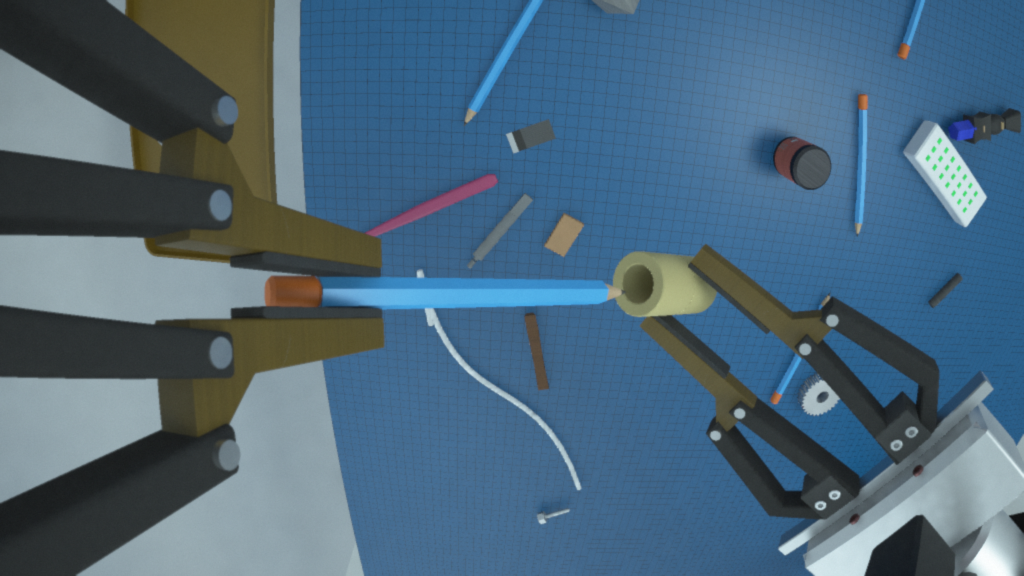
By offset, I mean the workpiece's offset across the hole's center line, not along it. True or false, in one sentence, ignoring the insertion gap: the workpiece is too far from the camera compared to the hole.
False, it is not too far from the camera.

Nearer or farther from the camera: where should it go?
farther

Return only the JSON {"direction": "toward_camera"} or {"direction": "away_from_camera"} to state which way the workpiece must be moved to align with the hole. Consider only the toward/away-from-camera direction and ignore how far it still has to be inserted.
{"direction": "away_from_camera"}

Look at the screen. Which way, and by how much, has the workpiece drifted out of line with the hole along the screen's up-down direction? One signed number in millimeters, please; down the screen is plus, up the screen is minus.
+2.9 mm

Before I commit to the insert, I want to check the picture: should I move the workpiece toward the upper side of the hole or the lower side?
Move it toward the upper side in the picture.

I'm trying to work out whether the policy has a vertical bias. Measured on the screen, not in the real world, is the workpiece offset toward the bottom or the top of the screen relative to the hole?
Bottom
